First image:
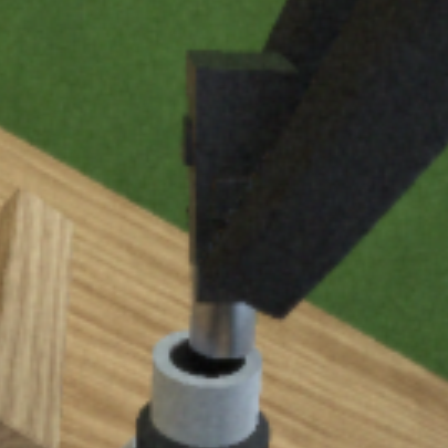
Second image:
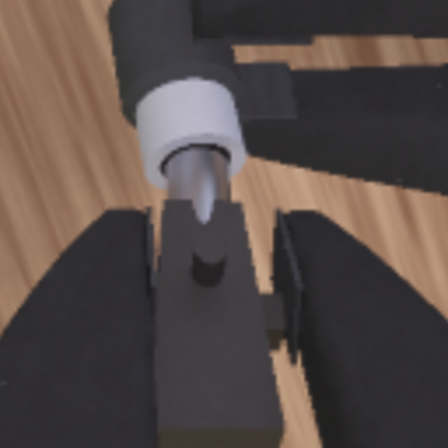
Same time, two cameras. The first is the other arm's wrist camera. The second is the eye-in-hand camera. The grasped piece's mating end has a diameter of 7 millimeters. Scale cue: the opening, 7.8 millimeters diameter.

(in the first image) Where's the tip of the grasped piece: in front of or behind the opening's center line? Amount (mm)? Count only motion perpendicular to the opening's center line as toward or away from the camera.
Behind, 0.3 mm
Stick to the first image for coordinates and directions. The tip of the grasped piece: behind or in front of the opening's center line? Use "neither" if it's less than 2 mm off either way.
neither
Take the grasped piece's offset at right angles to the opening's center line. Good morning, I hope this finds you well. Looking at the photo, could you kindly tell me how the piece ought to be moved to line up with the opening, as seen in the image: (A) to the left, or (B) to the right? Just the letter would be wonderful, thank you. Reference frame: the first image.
A
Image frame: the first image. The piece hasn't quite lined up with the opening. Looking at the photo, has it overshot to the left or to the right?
It has overshot to the right.
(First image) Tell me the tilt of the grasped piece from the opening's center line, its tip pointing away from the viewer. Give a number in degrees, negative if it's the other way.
-7.5
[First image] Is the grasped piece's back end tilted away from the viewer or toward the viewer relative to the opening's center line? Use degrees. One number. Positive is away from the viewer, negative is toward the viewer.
7.5
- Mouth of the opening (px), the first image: [207, 356]
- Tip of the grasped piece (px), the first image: [221, 345]
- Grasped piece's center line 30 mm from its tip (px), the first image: [239, 66]
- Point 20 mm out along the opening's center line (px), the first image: [217, 183]
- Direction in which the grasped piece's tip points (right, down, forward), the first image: [-0.03, 0.97, 0.26]
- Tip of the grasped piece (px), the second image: [197, 166]
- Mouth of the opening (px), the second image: [195, 163]
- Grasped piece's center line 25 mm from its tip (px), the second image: [209, 389]
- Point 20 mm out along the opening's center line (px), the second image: [230, 332]
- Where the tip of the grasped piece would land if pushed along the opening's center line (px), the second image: [195, 156]
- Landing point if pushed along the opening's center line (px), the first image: [220, 355]
